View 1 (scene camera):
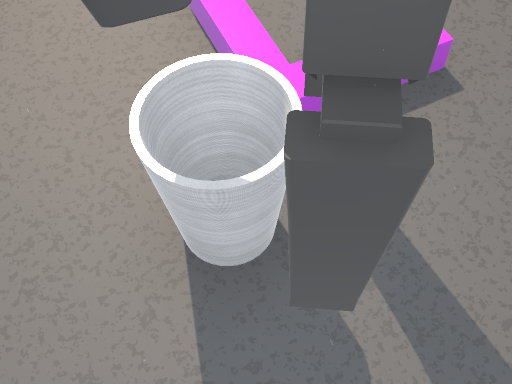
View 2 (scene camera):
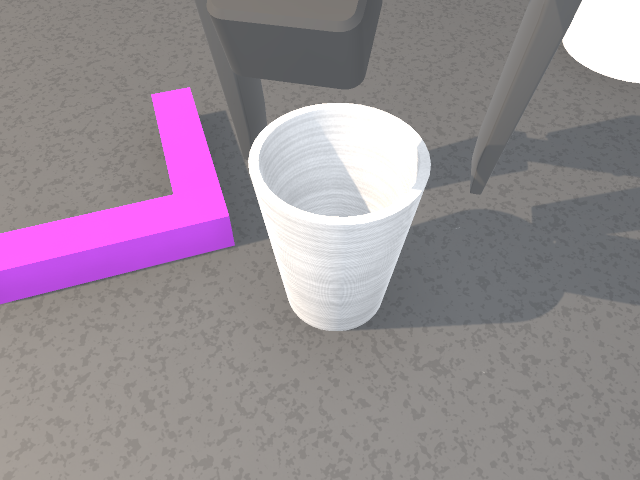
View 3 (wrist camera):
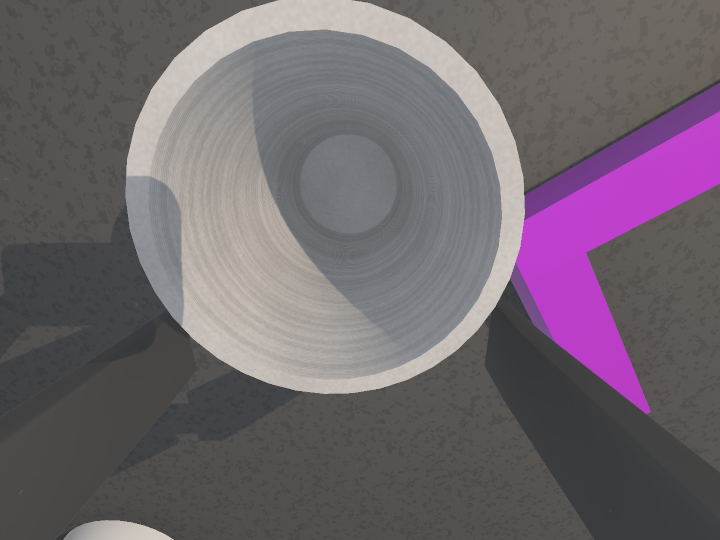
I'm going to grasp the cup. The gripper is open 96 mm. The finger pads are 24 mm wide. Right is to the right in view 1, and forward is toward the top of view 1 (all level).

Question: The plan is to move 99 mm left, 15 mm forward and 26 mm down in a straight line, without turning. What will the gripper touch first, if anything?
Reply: Nothing
